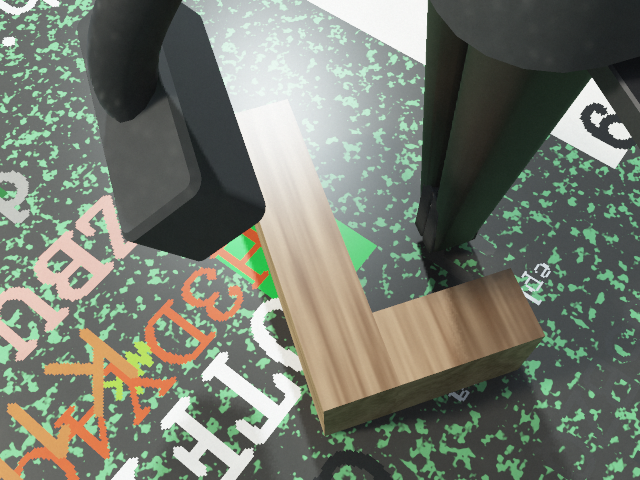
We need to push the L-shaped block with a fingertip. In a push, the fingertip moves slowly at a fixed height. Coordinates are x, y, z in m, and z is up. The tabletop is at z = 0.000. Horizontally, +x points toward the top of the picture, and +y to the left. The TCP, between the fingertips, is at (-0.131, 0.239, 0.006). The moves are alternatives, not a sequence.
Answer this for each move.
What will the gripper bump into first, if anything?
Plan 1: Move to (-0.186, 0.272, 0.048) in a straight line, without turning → The L-shaped block
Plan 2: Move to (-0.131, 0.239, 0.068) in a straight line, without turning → Nothing
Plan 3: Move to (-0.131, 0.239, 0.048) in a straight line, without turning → Nothing
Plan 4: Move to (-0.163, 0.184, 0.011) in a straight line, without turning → Nothing
